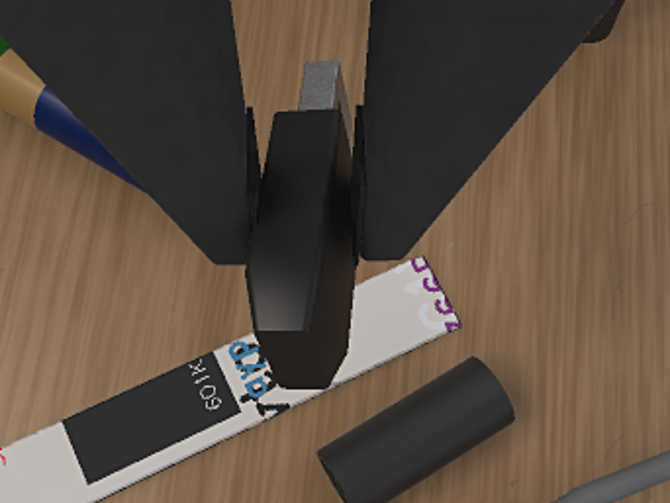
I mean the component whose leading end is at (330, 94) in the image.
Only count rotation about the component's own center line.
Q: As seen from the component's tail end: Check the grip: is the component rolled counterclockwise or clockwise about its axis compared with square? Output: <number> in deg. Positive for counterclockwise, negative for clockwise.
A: +10
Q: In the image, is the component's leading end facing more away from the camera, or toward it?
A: Away
